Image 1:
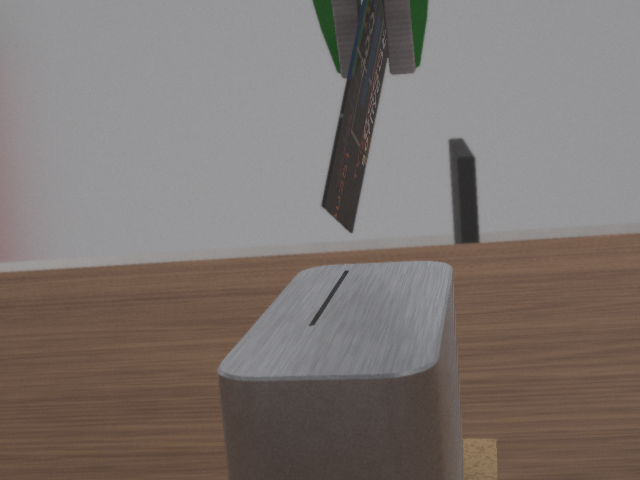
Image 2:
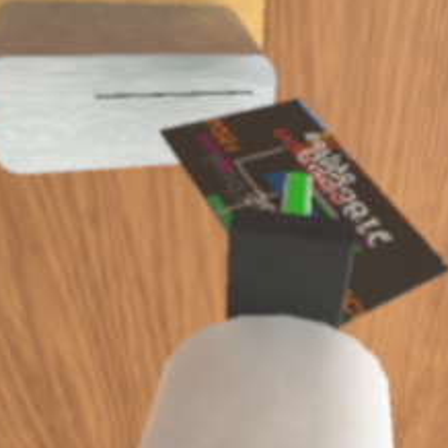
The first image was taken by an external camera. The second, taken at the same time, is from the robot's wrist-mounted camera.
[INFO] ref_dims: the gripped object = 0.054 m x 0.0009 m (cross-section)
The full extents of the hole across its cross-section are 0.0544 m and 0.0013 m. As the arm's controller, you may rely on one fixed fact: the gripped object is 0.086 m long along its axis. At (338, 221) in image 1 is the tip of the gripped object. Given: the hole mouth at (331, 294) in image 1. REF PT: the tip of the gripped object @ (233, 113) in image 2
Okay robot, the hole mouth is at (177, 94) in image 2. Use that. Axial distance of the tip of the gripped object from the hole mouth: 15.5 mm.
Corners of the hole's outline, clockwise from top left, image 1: (344, 271), (349, 271), (315, 324), (309, 324)
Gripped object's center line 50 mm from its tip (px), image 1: (375, 36)
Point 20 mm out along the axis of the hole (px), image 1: (324, 214)
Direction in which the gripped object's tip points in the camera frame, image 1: [-0.20, 0.98, -0.08]
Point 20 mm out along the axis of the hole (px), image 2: (186, 120)
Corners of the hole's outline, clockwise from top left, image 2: (97, 94), (250, 90), (250, 94), (97, 98)
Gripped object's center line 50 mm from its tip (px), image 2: (313, 214)
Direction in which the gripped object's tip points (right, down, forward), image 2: [-0.57, -0.68, 0.46]
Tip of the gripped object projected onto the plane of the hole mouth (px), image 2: (224, 94)
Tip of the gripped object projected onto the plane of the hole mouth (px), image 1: (343, 279)

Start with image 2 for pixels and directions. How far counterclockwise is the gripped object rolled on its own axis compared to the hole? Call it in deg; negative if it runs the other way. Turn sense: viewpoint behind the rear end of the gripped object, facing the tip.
0

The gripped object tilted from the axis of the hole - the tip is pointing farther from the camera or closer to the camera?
Closer

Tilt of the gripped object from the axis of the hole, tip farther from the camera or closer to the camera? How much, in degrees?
Closer, 19°

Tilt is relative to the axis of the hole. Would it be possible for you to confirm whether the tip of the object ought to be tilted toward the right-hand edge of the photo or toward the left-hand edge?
It ought to be tilted toward the right-hand edge.

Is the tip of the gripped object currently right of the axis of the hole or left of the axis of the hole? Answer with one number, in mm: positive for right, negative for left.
15.5

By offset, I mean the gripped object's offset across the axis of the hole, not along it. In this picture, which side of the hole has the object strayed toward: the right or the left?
It has strayed toward the right.

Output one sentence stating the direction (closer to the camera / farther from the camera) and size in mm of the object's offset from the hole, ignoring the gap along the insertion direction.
The object is 6.1 mm farther from the camera.

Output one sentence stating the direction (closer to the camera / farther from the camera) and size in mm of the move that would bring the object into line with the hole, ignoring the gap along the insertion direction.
Move it 6.1 mm closer to the camera.
